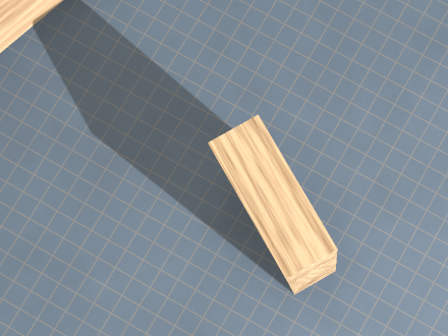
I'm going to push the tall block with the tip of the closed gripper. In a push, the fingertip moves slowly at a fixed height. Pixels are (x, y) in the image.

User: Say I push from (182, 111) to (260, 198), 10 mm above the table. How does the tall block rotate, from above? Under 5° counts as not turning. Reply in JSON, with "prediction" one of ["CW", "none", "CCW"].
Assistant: {"prediction": "none"}
